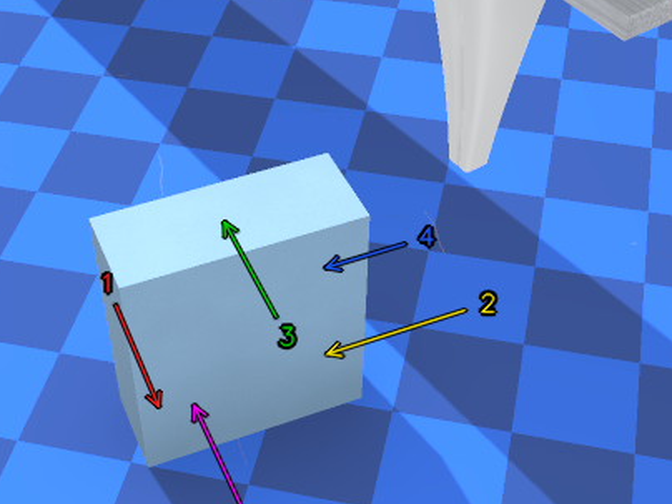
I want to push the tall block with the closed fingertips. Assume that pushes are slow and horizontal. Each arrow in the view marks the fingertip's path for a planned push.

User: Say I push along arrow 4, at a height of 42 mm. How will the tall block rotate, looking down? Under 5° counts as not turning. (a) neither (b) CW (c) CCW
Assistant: a
